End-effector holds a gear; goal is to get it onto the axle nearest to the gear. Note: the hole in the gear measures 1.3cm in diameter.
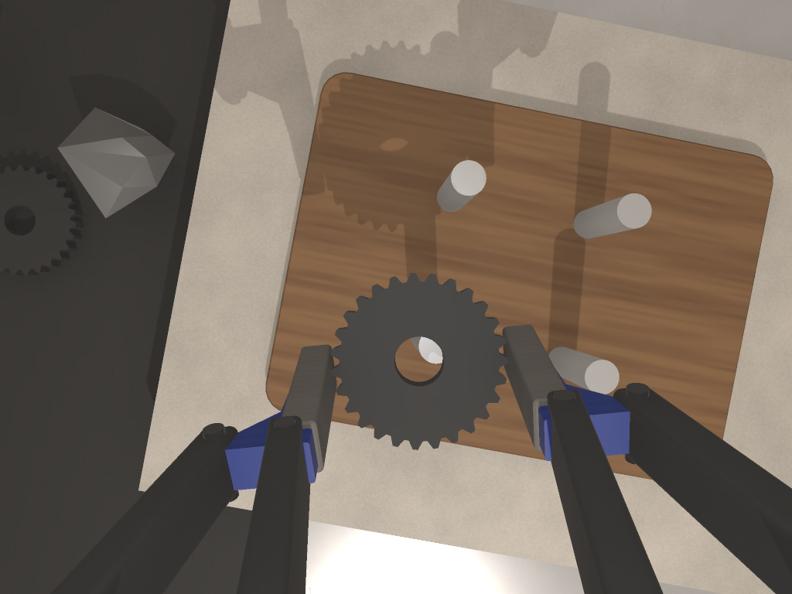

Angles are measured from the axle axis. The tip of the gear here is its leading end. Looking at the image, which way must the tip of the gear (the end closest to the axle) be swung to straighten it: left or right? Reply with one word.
left
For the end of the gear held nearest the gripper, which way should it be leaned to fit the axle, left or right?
right
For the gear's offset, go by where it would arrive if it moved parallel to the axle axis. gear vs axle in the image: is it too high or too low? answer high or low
low
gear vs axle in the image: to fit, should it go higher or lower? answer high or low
high
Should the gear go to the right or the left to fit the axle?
It should go to the right.
